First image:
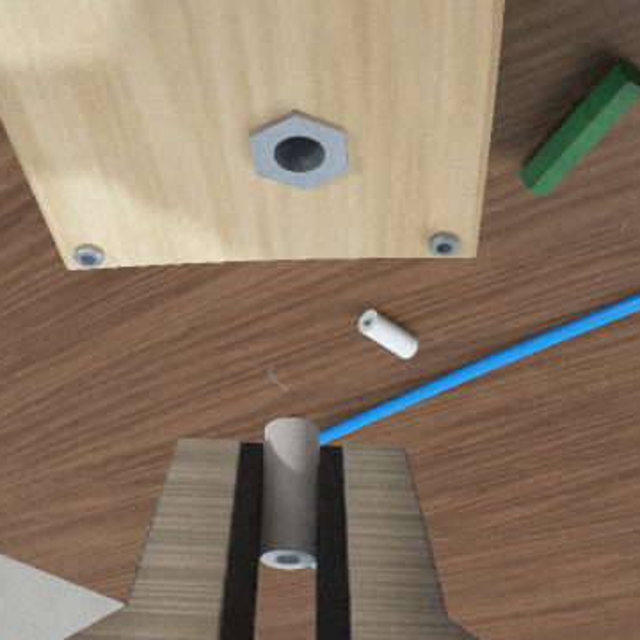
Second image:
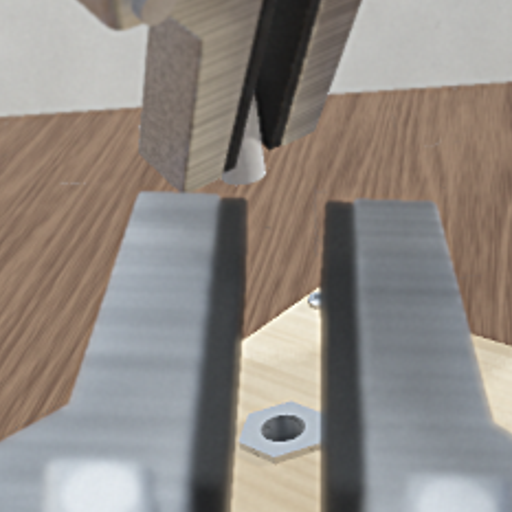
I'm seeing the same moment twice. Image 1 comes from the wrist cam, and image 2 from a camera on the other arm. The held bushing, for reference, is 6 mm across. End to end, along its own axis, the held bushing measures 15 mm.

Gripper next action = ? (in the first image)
It's lined up and straight, so guide it straight in.
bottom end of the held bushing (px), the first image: (292, 430)
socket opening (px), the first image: (299, 154)
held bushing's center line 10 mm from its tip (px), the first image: (289, 513)
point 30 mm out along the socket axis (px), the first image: (294, 335)
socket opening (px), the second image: (282, 428)
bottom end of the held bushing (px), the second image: (243, 175)
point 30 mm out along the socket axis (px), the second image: (257, 256)
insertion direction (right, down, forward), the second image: [0.14, 0.86, 0.49]
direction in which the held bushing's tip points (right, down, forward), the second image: [0.14, 0.86, 0.49]
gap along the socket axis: 43 mm
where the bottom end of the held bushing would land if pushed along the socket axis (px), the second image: (281, 427)
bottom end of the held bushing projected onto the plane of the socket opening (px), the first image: (299, 155)
